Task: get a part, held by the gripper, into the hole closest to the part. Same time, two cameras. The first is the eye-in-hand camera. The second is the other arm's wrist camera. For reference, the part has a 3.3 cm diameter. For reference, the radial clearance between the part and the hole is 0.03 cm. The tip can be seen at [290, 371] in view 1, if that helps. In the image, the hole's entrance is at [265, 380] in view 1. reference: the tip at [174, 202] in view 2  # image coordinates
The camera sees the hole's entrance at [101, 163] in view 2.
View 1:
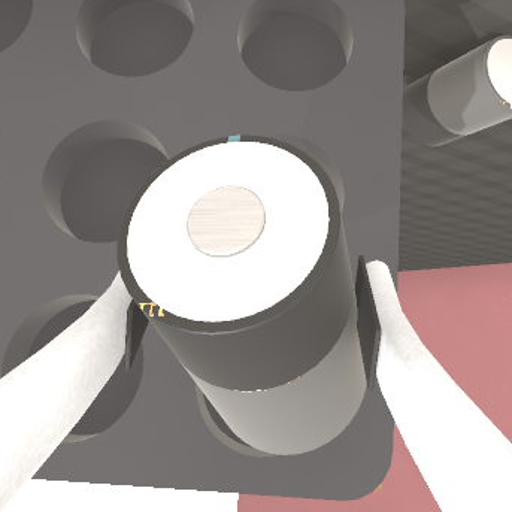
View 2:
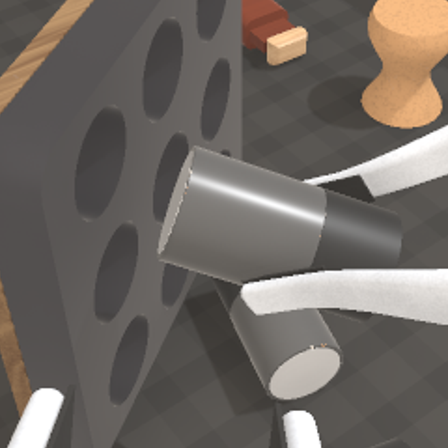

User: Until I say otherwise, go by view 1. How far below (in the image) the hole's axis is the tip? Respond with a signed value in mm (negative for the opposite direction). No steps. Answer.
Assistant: -2.5
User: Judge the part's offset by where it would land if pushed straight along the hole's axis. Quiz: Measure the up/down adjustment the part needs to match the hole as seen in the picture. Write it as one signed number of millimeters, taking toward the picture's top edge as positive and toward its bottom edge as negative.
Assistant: -2.5 mm
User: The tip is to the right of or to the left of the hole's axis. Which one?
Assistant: right
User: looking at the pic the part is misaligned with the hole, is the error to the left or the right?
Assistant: to the right
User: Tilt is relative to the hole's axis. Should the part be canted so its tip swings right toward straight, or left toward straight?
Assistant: Left
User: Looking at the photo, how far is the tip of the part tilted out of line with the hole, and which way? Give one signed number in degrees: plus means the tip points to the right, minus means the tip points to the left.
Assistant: 10.5°
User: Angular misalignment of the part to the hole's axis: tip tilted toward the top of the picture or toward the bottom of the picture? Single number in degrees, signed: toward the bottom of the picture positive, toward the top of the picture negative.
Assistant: 20.1
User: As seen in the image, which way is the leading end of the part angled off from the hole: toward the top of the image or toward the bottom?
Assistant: bottom
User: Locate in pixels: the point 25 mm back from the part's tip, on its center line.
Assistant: [270, 323]
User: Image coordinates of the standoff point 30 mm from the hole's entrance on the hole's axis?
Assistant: [264, 384]
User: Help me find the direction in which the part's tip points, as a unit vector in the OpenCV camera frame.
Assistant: [0.13, 0.64, 0.76]
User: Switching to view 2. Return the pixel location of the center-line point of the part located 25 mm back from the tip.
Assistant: [259, 229]
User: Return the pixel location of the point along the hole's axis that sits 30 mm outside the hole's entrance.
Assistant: [201, 186]
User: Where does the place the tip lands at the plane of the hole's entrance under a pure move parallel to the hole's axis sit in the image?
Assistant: [94, 183]
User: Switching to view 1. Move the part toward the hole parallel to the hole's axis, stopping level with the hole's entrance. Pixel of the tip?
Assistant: [287, 369]
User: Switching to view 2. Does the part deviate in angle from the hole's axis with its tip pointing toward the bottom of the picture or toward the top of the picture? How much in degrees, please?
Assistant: 4.6 degrees up
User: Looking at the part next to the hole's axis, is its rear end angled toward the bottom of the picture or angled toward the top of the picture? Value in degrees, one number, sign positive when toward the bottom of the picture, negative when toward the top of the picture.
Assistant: 4.6
